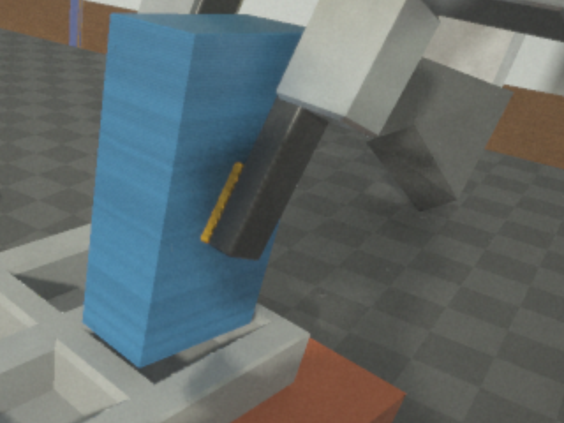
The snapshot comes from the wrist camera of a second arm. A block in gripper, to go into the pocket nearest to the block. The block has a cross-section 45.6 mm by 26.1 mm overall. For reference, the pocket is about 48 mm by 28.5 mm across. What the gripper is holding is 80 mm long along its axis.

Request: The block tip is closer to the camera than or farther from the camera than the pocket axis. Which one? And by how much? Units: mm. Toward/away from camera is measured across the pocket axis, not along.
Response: Closer, 4.3 mm
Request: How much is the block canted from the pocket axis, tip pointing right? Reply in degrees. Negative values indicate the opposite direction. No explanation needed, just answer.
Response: -1
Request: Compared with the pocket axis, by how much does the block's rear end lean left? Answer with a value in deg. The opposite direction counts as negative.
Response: -1
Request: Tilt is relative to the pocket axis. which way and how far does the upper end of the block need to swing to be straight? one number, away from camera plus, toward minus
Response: -3°
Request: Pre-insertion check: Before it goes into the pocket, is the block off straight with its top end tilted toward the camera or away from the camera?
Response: Its top end is tilted 3° away from the camera.
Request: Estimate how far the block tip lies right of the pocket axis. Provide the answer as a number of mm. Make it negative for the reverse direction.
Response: -3.2
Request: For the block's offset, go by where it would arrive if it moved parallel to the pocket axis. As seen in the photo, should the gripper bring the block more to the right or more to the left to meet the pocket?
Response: It should bring it more to the right.
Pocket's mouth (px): (178, 324)
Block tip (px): (168, 323)
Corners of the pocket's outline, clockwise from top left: (89, 328), (197, 281), (263, 320), (155, 378)
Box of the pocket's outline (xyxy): [89, 281, 263, 378]
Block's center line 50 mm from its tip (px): (199, 158)
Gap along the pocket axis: 2.6 mm
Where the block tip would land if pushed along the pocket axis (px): (166, 330)
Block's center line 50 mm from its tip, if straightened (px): (194, 160)
